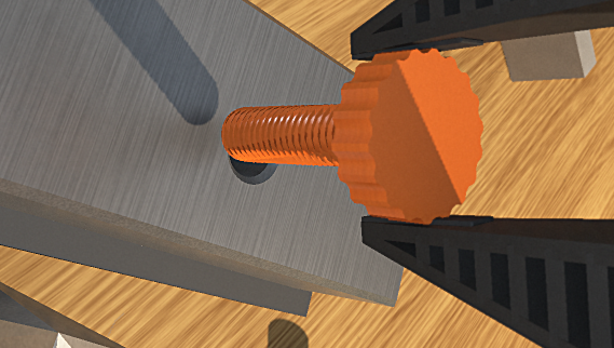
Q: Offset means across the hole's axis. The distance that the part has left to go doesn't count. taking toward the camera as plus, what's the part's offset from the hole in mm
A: +7.6 mm
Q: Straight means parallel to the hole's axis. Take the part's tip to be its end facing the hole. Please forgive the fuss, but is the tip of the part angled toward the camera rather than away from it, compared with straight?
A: No
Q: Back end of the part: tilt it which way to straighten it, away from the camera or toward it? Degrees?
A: Away from the camera, 5°
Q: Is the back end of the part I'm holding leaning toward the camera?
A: Yes.
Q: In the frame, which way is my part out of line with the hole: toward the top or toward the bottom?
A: top
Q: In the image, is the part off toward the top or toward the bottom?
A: Top
